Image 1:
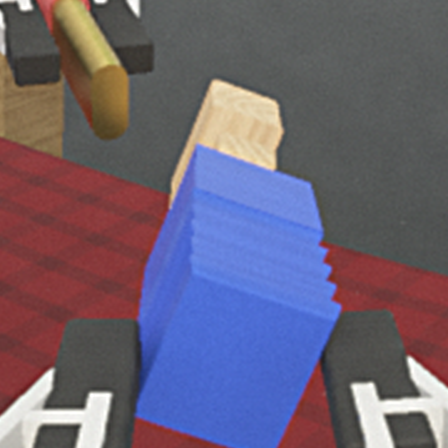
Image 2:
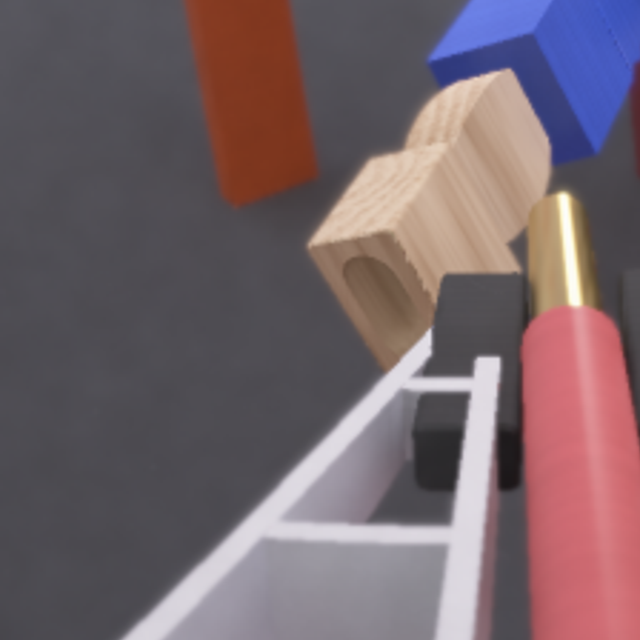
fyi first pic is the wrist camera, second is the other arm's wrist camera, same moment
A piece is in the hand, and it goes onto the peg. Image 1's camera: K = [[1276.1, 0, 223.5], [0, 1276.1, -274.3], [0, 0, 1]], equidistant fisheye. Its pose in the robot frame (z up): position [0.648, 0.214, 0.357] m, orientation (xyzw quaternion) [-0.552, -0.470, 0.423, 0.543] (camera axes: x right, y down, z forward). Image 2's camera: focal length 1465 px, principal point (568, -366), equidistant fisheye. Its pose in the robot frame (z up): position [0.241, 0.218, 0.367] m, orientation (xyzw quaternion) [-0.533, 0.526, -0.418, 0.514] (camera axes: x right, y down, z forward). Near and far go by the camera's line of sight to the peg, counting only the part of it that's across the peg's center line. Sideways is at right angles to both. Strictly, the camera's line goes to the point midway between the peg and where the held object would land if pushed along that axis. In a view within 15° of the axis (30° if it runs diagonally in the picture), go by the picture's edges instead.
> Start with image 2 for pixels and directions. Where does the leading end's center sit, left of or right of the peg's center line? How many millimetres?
21.7 mm left
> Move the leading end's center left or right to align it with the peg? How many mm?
21.7 mm right
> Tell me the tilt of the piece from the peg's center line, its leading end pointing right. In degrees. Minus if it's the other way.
-18
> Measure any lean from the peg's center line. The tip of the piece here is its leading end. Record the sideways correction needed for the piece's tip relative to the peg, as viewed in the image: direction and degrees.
Right, 18°
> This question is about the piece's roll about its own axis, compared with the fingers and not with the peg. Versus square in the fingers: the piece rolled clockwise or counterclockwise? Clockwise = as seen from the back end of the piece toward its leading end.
clockwise
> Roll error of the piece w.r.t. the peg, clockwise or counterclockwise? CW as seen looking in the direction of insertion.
clockwise
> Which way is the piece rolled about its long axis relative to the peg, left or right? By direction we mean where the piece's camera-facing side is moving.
left
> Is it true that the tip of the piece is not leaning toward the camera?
Yes
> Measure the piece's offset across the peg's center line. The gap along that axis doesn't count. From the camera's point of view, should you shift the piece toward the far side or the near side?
The near side
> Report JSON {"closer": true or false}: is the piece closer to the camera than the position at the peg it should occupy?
{"closer": false}
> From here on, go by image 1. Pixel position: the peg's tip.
(109, 103)
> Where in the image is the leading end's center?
(224, 143)
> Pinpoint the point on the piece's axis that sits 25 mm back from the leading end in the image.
(225, 178)
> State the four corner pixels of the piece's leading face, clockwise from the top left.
(213, 78), (278, 102), (235, 206), (170, 183)
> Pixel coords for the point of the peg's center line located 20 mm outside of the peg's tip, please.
(137, 151)
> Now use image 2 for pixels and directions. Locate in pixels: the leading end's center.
(389, 308)
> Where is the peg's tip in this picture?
(558, 257)
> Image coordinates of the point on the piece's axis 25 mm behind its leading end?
(453, 204)
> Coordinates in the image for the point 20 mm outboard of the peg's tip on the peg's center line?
(553, 203)
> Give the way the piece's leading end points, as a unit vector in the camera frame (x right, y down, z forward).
[-0.28, 0.25, -0.93]
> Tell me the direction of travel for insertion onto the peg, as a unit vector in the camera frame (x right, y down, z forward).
[0.04, -0.02, -1.00]
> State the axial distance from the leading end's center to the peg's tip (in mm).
6.5
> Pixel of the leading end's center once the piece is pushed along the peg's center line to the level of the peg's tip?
(385, 329)
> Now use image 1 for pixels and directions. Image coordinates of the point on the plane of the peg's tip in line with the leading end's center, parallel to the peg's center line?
(213, 128)
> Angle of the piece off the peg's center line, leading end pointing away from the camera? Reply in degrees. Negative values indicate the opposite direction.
23
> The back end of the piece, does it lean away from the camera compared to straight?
No
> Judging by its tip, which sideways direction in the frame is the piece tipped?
Right
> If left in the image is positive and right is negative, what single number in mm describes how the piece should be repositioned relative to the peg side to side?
+15.4 mm
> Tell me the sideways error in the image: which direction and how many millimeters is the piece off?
Right, 15.4 mm
